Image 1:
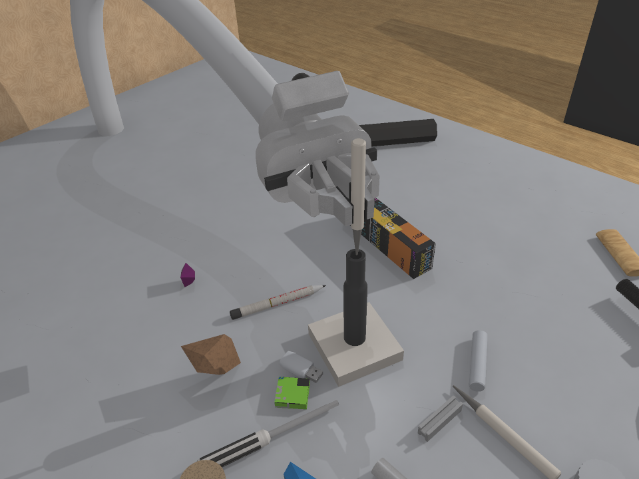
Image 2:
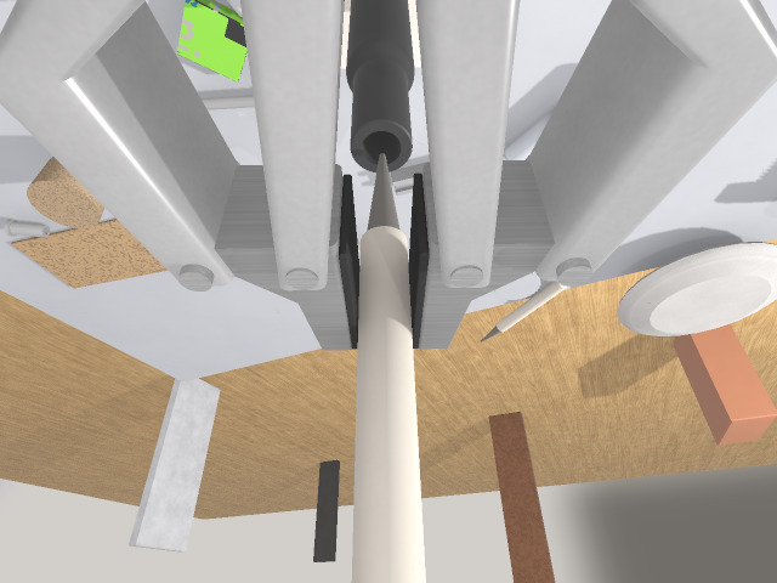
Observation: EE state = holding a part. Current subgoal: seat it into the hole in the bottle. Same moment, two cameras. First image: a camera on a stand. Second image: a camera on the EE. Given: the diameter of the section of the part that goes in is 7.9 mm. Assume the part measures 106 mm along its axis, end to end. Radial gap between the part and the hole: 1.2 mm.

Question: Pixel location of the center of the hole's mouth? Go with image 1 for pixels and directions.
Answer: (355, 254)
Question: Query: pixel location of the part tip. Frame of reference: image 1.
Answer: (356, 254)
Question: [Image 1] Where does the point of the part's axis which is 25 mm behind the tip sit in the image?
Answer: (357, 231)
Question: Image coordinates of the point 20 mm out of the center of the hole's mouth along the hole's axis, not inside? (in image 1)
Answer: (356, 236)
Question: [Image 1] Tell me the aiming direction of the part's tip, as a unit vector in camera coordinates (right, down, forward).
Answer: [0.03, 0.76, 0.65]
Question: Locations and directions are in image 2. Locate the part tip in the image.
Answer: (382, 155)
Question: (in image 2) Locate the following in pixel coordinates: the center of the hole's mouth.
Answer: (381, 148)
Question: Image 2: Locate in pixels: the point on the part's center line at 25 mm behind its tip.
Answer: (383, 225)
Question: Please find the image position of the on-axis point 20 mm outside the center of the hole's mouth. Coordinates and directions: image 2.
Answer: (382, 202)
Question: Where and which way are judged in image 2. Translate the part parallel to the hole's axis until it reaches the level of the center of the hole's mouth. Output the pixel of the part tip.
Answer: (382, 152)
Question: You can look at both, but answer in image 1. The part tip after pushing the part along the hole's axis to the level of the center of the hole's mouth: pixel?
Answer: (356, 255)
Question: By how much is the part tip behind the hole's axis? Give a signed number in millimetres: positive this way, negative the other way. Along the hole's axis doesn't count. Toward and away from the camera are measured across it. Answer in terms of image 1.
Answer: -0.9
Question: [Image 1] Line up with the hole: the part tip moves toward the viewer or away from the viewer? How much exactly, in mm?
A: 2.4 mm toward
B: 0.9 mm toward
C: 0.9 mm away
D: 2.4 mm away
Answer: C
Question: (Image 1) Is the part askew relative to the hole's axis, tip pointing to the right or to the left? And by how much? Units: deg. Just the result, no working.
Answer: 0 deg
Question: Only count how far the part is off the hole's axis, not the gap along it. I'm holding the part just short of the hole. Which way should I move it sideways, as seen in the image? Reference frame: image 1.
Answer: Left.
